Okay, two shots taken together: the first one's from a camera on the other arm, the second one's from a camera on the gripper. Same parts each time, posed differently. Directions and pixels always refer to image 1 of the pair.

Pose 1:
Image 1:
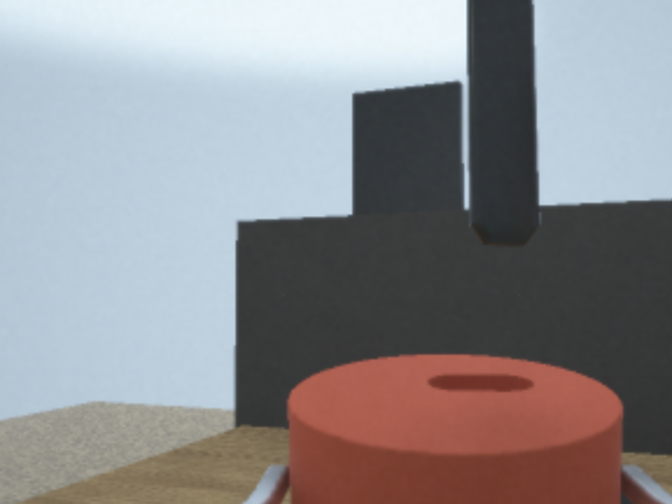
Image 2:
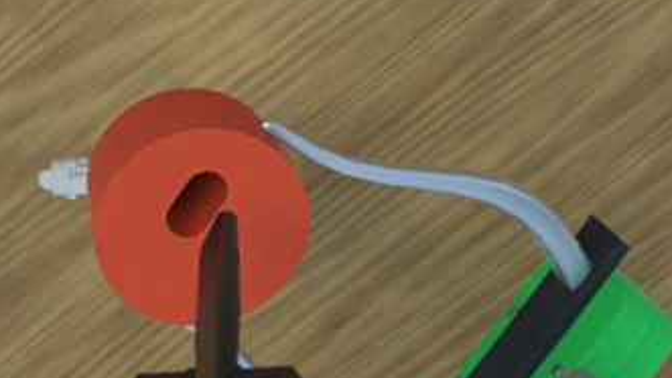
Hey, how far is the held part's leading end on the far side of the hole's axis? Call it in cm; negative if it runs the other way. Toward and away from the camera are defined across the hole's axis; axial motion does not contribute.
+0.28
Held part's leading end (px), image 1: (504, 244)
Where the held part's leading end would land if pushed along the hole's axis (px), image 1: (503, 379)

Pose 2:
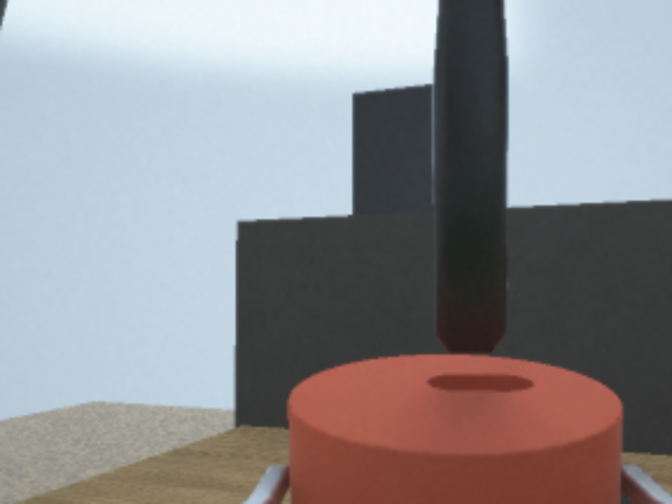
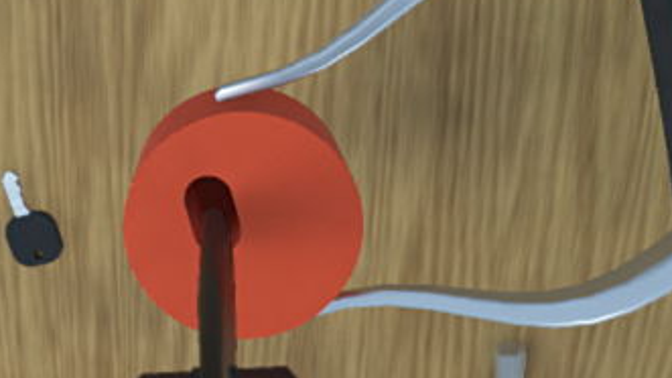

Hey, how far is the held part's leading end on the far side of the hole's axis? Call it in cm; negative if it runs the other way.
-0.09
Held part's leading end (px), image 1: (469, 351)
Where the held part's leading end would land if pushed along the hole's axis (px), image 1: (469, 383)
